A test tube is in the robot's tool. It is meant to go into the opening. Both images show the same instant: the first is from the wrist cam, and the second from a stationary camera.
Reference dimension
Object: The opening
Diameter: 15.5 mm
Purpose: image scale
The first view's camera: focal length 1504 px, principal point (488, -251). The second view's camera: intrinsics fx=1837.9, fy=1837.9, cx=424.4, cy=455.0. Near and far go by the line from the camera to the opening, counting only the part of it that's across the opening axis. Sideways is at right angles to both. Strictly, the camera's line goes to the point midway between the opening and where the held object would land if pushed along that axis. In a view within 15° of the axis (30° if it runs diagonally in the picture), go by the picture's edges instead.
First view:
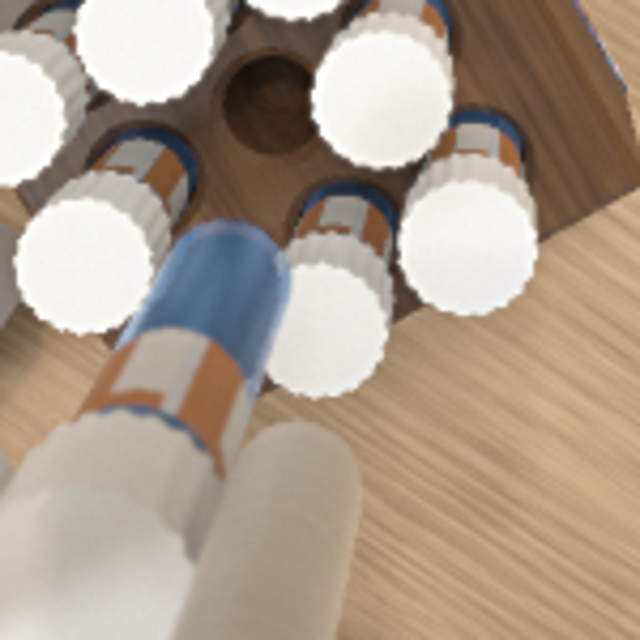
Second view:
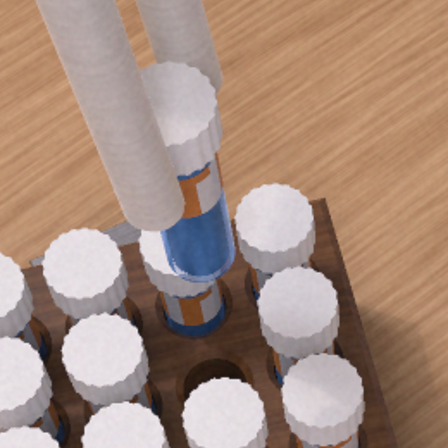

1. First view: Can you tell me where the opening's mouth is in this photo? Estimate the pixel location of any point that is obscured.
(271, 109)

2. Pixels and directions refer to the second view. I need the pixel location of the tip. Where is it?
(201, 254)

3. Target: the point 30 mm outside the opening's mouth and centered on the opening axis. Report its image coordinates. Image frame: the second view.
(201, 330)

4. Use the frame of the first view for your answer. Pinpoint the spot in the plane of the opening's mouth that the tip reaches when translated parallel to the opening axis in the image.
(302, 119)

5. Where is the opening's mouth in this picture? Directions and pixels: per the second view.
(214, 384)

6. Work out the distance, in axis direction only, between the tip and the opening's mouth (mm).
58.8 mm

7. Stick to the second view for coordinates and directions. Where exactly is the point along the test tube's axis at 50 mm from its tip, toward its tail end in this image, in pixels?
(172, 127)

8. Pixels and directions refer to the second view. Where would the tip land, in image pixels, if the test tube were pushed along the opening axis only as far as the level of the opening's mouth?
(226, 369)

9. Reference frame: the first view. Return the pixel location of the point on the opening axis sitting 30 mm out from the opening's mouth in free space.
(235, 177)

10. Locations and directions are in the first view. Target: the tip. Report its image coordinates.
(229, 279)

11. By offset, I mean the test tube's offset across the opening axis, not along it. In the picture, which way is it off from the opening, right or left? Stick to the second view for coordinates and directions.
right
